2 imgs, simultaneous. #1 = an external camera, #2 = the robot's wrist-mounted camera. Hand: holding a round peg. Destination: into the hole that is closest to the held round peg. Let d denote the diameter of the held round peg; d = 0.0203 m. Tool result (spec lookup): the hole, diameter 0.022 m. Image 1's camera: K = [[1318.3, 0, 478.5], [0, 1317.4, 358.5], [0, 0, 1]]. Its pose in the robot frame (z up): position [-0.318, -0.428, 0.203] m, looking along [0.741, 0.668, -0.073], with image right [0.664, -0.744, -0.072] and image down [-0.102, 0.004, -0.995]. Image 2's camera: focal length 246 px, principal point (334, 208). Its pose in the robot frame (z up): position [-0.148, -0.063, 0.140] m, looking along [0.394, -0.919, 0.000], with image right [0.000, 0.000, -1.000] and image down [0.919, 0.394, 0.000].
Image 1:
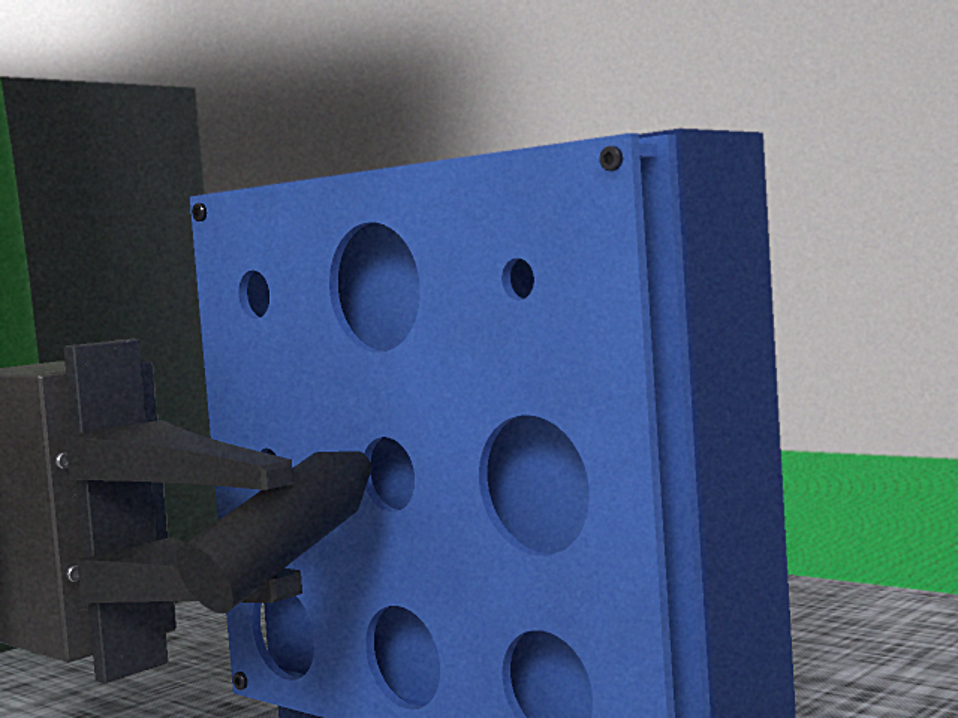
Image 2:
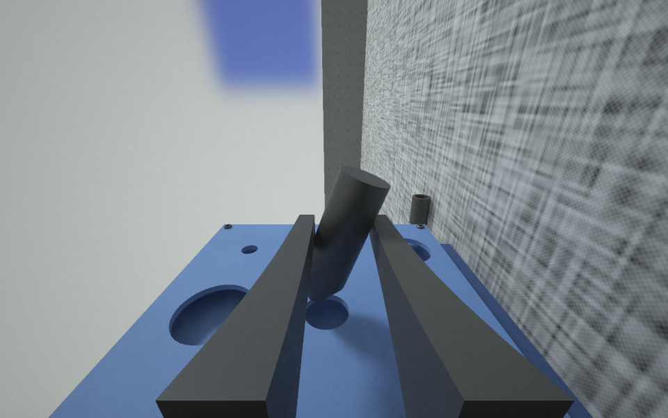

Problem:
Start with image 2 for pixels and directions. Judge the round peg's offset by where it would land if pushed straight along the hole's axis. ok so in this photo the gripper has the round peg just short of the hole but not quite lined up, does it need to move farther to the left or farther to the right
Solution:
farther to the right
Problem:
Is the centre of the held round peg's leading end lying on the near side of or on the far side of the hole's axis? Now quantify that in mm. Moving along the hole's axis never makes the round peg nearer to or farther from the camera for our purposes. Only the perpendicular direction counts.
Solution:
near side, 0.1 mm
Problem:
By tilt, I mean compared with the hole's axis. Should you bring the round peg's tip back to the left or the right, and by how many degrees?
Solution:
The right, 19.8°
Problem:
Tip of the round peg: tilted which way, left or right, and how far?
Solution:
19.8° to the left
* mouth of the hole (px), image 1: (387, 474)
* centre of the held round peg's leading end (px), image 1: (361, 462)
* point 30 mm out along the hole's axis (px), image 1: (309, 492)
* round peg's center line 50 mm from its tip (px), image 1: (235, 556)
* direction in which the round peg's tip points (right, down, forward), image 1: [0.59, -0.43, 0.68]
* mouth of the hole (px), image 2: (326, 310)
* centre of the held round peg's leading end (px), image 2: (315, 296)
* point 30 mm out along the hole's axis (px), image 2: (325, 258)
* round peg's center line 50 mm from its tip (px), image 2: (355, 201)
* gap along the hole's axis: 9.4 mm
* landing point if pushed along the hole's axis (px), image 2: (315, 311)
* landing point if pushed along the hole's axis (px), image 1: (385, 457)
